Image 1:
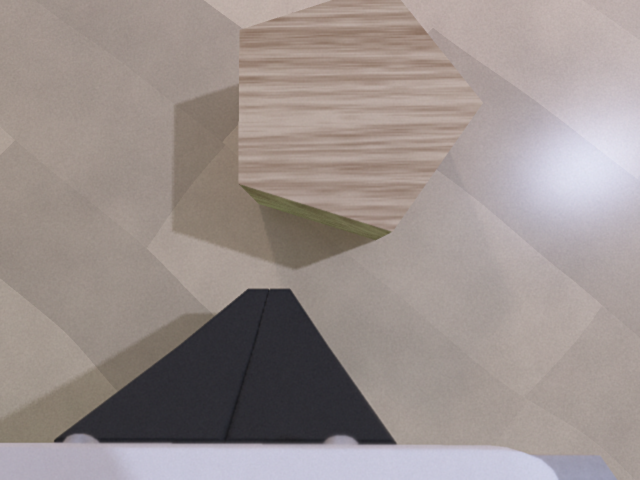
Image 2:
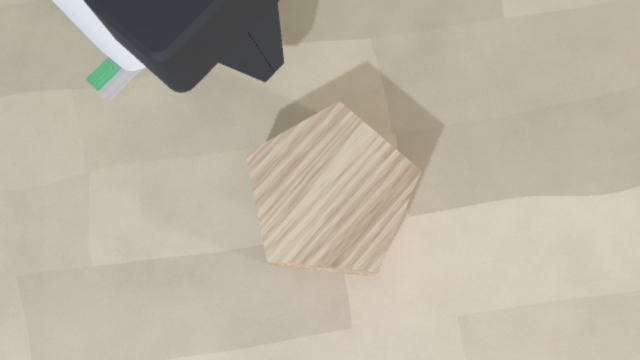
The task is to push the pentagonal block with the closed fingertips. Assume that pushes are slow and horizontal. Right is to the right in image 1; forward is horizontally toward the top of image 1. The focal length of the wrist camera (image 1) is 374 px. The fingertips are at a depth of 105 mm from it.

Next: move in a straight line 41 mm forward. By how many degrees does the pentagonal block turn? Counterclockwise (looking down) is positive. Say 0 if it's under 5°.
-15

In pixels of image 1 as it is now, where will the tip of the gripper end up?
(269, 151)

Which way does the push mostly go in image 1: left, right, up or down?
up

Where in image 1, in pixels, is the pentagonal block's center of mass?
(344, 126)

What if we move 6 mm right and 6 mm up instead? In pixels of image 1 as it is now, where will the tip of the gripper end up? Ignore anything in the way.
(291, 297)

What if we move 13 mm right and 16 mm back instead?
(317, 353)

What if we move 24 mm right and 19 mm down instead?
(350, 291)

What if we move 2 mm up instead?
(268, 296)
